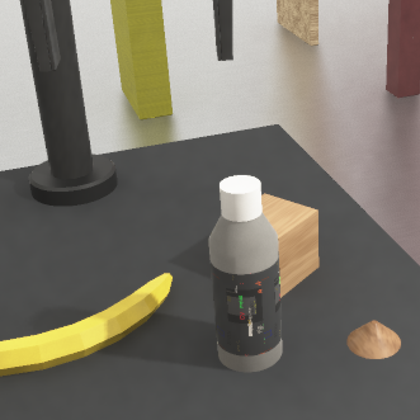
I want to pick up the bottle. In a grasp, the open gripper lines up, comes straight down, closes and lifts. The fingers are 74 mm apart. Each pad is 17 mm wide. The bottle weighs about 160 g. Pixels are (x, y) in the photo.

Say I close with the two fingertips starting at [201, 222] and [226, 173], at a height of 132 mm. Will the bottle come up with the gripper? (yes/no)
no
